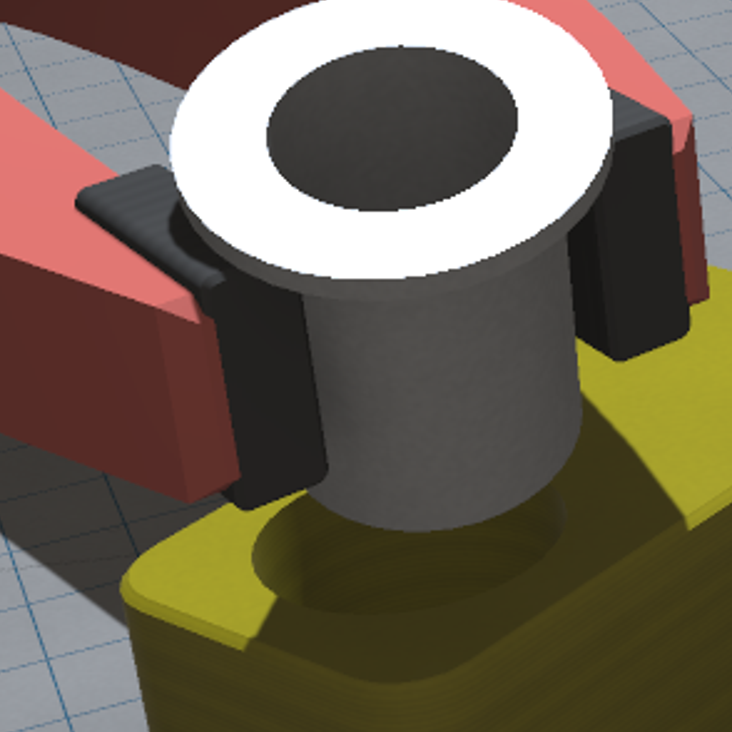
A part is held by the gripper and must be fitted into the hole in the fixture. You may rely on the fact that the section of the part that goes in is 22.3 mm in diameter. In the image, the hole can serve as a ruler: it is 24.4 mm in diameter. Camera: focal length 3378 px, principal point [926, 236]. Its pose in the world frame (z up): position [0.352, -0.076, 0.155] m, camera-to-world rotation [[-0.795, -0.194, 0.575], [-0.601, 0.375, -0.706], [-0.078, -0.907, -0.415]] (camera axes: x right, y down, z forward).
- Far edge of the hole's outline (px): [399, 461]
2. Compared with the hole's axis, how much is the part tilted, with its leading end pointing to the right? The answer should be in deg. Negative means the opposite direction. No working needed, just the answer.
-1
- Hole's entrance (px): [409, 532]
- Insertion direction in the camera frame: [0.08, 0.91, 0.41]
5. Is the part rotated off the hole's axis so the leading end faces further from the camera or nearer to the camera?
Further
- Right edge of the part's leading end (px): [580, 396]
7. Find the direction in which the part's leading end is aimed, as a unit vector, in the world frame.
[0.26, -0.21, -0.94]
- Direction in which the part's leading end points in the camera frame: [-0.01, 0.73, 0.69]
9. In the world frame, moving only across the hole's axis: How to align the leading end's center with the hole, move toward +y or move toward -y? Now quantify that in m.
0.002 m -y
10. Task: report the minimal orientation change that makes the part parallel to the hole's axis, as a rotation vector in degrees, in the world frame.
[12, 15, 0]
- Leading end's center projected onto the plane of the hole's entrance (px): [454, 563]
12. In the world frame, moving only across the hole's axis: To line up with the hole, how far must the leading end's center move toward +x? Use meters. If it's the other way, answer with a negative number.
0.007
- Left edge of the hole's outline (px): [251, 559]
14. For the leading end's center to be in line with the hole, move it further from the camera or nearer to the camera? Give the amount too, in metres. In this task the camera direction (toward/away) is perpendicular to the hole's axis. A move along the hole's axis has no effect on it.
0.006 m further
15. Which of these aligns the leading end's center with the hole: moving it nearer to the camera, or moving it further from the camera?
Further
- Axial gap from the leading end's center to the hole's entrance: 0.012 m
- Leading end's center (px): [432, 419]
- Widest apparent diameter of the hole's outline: 318 px
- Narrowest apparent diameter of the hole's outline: 149 px
